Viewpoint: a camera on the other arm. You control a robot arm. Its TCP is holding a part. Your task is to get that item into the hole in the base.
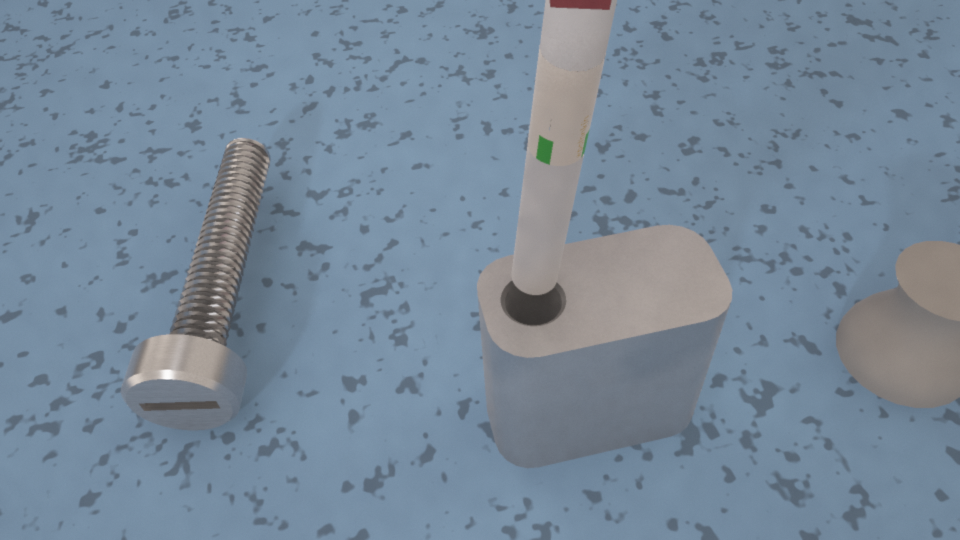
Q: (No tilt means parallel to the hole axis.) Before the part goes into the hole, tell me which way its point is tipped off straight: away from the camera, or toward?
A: Away
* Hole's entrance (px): (533, 299)
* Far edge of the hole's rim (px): (533, 277)
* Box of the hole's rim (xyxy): [504, 277, 561, 322]
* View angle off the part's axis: 35 degrees
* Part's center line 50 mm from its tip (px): (554, 157)
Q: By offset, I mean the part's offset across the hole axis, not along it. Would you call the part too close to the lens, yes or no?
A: No
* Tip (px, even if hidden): (534, 277)
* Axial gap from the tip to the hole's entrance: 0.9 mm
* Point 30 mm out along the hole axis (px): (534, 227)
